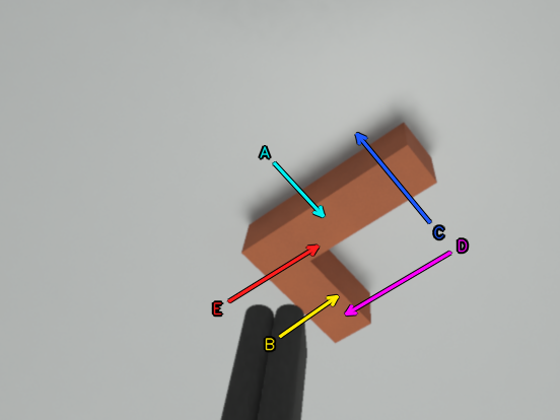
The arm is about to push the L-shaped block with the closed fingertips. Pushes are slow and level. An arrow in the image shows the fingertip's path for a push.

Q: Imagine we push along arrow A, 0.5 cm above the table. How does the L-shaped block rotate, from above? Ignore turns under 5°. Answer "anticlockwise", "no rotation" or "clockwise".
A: no rotation
